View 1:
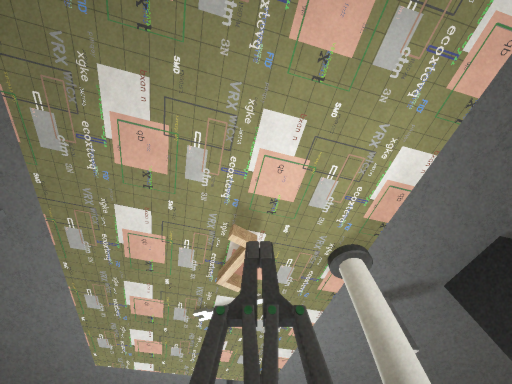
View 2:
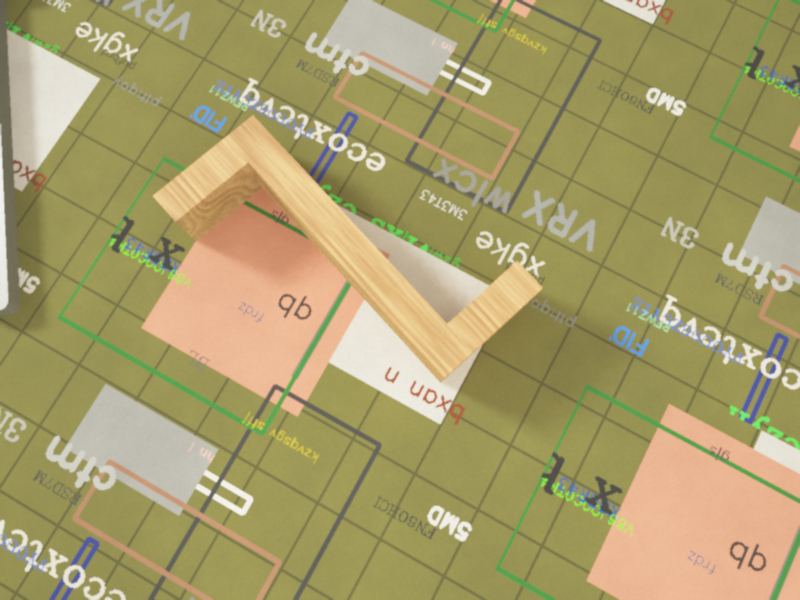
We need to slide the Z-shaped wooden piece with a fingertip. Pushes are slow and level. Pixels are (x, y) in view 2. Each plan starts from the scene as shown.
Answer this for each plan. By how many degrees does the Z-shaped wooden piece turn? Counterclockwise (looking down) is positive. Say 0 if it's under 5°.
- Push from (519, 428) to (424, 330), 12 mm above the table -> 0
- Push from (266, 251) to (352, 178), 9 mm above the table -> -27
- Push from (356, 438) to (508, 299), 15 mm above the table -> 28
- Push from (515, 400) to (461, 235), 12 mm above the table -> 25
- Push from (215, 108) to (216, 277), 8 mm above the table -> 28
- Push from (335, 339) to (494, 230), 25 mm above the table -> 39
